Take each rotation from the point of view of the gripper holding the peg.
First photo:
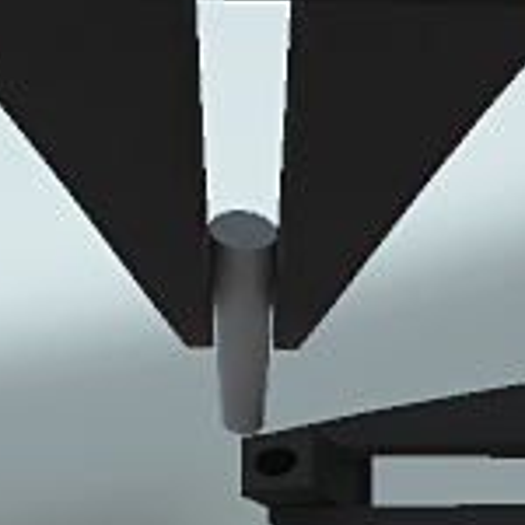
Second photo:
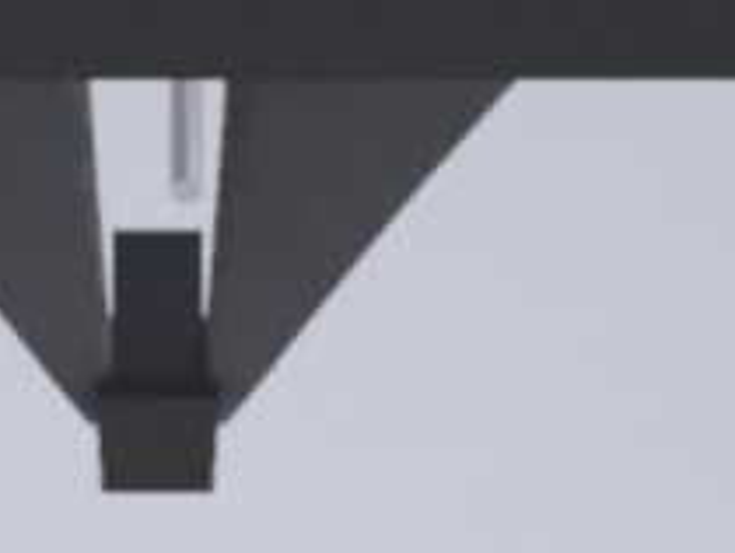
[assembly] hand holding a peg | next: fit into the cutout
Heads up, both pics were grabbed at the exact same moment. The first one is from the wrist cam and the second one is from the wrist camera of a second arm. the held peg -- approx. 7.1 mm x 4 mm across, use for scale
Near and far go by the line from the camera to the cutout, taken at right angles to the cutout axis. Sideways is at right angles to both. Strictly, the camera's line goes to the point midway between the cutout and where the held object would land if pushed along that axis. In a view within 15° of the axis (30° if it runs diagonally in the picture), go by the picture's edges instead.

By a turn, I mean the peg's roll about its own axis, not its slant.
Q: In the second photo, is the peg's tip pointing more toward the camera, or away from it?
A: toward
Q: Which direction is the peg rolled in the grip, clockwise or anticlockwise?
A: clockwise
